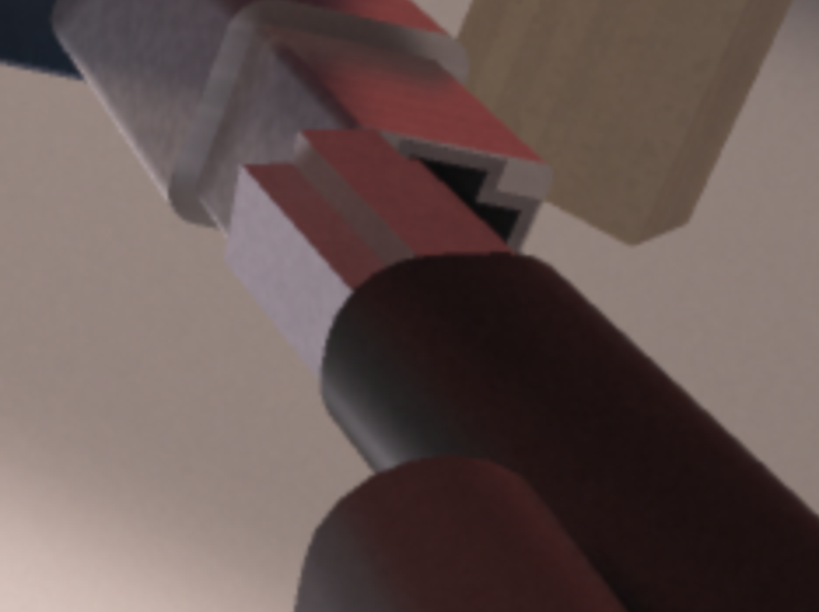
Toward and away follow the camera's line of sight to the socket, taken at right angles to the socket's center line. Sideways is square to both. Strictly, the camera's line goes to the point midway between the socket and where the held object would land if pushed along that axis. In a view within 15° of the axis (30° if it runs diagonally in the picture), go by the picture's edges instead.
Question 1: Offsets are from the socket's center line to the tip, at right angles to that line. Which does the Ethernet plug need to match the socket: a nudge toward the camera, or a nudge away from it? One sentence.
It needs a nudge away from the camera.
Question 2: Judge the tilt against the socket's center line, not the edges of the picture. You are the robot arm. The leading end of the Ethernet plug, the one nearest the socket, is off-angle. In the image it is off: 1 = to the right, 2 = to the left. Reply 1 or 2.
2
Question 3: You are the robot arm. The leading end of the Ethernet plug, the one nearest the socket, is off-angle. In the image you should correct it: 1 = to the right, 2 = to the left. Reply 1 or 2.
1
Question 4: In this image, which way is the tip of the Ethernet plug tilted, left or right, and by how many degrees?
Left, 2 degrees
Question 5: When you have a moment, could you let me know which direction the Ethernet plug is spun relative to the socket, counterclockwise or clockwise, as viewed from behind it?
Counterclockwise
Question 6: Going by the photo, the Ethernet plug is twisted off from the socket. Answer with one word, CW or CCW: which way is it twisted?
CCW
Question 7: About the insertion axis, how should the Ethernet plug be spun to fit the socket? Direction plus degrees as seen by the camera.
CW 12°
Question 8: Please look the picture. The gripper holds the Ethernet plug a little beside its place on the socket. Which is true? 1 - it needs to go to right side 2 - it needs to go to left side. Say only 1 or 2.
1
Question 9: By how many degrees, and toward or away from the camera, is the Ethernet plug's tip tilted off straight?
3 degrees, toward the camera.
